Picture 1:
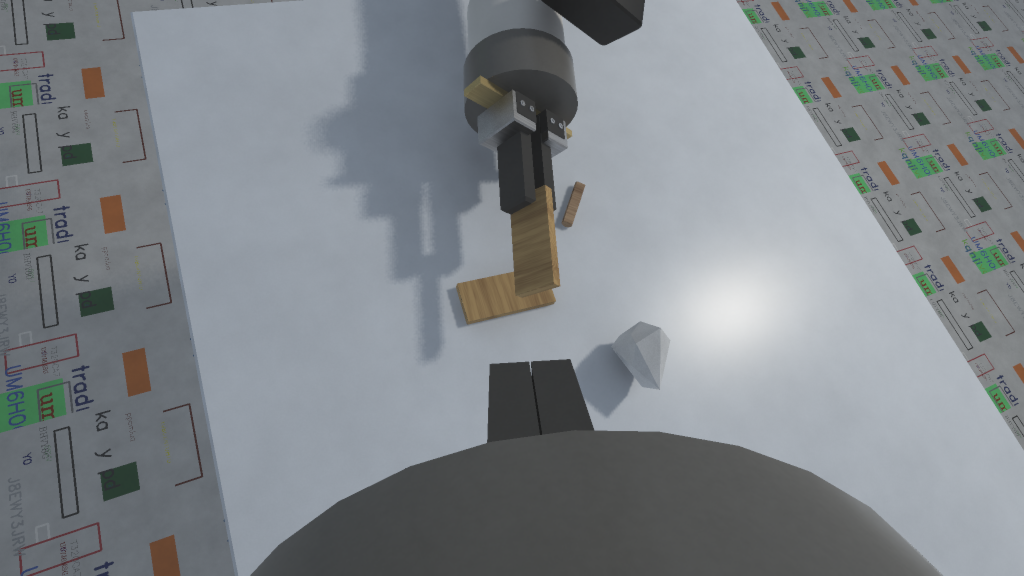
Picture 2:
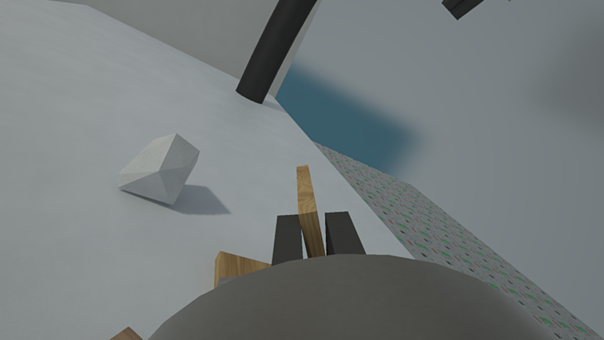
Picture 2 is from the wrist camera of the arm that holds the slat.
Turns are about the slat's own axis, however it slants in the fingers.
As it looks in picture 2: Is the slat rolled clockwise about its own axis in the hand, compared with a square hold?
no

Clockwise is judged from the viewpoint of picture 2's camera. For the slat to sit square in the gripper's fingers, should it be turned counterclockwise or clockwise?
clockwise

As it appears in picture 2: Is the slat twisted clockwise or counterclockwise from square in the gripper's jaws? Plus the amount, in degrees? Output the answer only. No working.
counterclockwise, 8.0°
